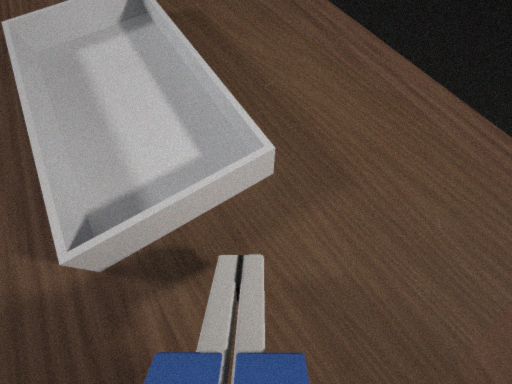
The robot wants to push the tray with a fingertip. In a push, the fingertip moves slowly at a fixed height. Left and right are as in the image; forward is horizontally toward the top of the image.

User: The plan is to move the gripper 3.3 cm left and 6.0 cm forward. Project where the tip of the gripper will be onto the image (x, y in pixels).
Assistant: [186, 155]

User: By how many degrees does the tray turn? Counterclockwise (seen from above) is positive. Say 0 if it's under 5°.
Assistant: 0

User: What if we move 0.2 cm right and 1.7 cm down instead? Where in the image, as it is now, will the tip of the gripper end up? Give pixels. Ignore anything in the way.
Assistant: [248, 268]

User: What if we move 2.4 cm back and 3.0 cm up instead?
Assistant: [230, 335]

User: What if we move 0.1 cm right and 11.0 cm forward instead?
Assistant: [247, 91]

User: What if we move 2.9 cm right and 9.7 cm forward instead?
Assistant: [291, 105]

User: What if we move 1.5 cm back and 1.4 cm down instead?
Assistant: [243, 300]
